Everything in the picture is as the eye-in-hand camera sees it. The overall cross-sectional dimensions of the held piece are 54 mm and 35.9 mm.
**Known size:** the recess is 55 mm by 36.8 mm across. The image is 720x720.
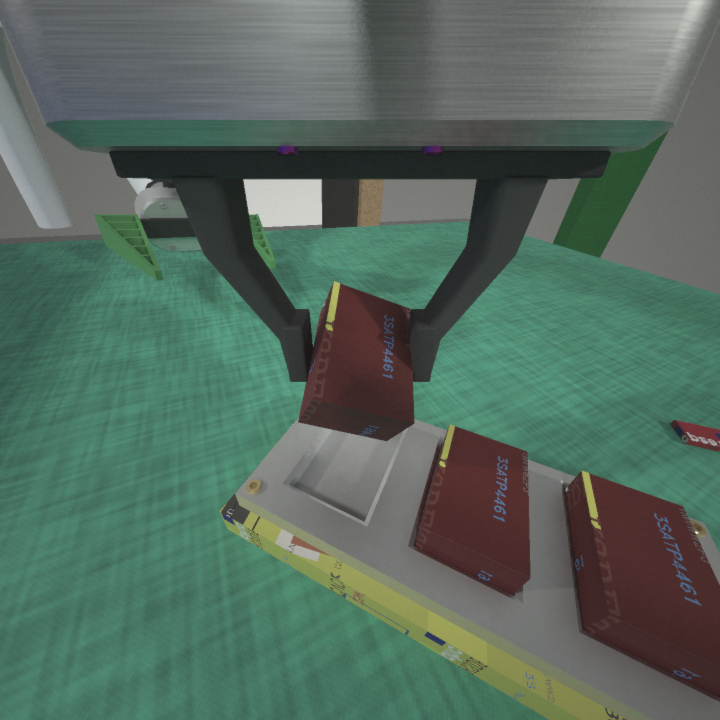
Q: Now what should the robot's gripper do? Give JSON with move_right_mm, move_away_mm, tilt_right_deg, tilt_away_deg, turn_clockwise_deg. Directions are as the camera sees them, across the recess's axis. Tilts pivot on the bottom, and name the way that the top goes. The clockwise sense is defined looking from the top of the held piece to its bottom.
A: {"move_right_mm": 3.2, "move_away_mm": -8.9, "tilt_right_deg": -19, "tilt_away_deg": 20, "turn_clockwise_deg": 24}
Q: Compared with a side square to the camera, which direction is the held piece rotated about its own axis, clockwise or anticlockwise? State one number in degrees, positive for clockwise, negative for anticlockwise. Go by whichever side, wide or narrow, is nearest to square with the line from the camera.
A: -26
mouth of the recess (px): (352, 451)
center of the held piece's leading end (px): (350, 372)
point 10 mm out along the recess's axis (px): (353, 438)
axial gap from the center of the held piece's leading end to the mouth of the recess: 42.7 mm
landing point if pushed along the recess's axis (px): (347, 436)
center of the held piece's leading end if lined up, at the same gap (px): (357, 386)
